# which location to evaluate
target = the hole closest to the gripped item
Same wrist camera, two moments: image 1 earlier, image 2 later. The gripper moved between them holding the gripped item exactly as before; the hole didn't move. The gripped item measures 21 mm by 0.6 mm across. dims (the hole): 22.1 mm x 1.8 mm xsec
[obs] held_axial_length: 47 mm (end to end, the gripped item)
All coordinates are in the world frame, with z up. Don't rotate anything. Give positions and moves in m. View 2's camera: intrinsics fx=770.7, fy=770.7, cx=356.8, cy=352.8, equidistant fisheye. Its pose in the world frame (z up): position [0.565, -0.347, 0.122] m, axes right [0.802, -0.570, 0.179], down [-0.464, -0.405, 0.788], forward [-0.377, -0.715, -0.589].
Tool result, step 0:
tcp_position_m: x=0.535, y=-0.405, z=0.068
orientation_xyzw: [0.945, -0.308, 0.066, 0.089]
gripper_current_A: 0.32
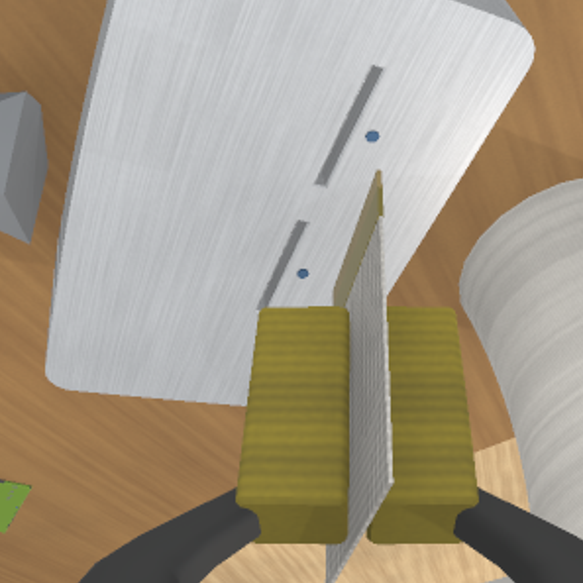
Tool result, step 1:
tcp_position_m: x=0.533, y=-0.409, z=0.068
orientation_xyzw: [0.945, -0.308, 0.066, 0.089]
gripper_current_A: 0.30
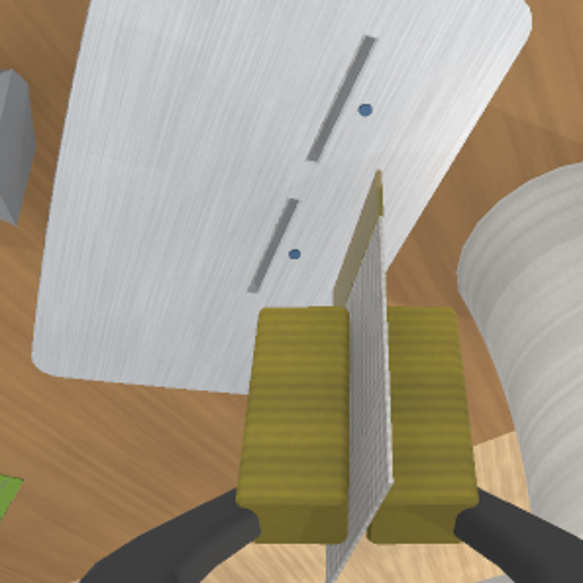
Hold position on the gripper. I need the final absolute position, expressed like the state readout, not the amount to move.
x=0.533, y=-0.409, z=0.068
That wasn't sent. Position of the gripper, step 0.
x=0.535, y=-0.405, z=0.068
